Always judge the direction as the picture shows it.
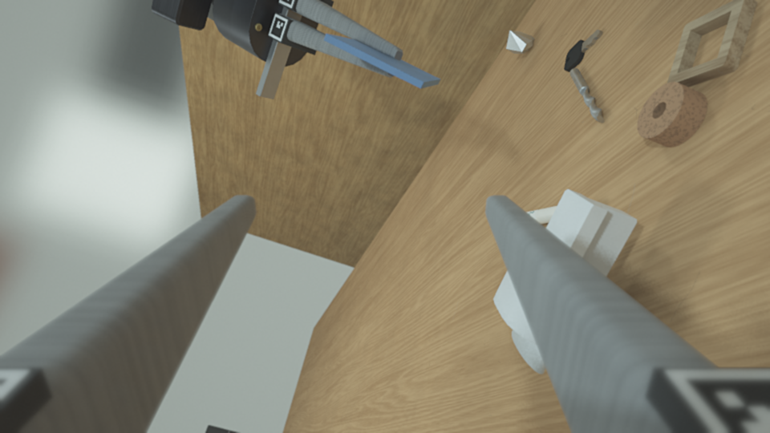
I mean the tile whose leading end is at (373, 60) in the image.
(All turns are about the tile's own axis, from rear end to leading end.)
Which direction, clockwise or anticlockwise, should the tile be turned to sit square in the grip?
anticlockwise
